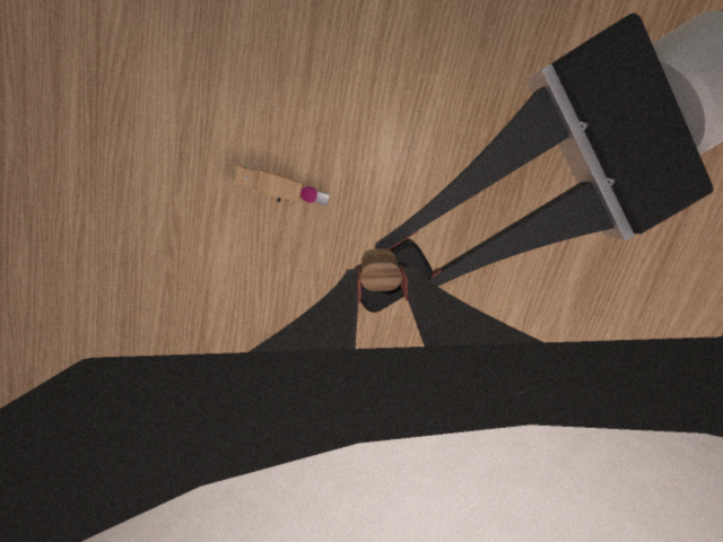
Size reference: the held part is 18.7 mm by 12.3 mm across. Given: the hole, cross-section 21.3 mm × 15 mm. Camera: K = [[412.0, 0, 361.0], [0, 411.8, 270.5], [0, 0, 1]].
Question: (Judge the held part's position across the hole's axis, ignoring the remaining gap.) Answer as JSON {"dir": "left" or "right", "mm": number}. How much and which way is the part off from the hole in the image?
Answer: {"dir": "left", "mm": 9}
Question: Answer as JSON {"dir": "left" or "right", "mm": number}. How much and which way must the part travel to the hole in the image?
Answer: {"dir": "right", "mm": 9}
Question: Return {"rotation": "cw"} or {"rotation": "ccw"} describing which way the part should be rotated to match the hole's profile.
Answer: {"rotation": "ccw"}
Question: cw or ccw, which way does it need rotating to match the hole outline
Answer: ccw
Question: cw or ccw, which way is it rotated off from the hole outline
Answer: cw
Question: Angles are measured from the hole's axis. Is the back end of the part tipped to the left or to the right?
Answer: left
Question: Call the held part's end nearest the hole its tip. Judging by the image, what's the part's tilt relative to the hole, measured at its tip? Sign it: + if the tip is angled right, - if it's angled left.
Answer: 1.7°
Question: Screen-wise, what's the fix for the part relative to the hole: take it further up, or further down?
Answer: Take it further down on the screen.
